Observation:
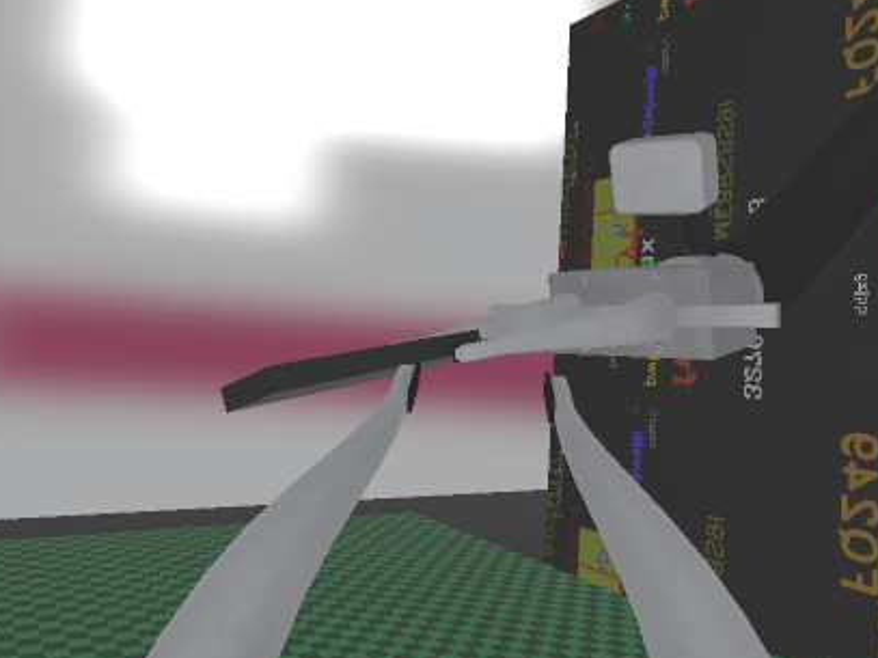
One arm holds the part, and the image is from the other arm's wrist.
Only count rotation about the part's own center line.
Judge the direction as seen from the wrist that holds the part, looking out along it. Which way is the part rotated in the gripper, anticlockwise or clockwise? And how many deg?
17 degrees clockwise
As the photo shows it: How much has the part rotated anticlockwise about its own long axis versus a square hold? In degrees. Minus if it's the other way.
17
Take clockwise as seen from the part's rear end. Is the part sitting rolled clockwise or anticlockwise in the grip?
Clockwise
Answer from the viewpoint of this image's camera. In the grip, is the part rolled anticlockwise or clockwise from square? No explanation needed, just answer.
Anticlockwise
